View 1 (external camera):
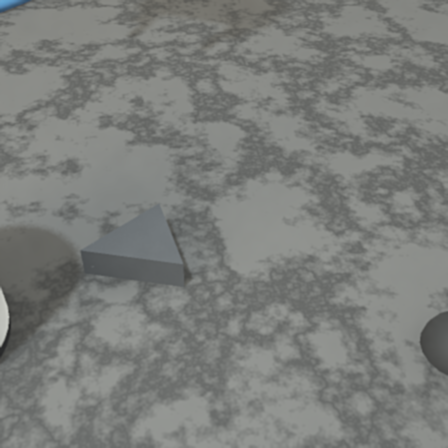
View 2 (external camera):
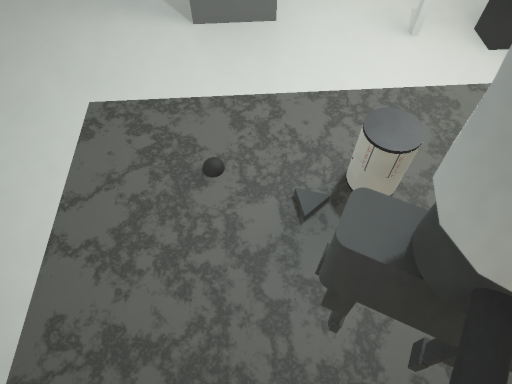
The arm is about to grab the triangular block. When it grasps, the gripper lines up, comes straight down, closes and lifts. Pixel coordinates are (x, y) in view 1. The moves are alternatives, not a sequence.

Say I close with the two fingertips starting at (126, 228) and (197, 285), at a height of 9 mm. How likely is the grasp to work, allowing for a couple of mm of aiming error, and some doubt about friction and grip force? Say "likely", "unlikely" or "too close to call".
likely

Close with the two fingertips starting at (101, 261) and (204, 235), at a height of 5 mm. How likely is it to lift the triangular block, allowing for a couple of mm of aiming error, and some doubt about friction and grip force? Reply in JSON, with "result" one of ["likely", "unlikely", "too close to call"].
{"result": "unlikely"}

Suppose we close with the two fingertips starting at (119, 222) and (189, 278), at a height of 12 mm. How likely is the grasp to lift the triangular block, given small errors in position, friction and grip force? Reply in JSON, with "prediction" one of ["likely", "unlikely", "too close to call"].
{"prediction": "likely"}

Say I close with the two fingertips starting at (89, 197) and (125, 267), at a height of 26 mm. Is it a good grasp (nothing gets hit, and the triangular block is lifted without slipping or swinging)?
No

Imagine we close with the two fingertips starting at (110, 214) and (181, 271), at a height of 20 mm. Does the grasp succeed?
No

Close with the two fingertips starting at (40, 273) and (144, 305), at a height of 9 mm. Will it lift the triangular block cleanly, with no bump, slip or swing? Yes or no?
No
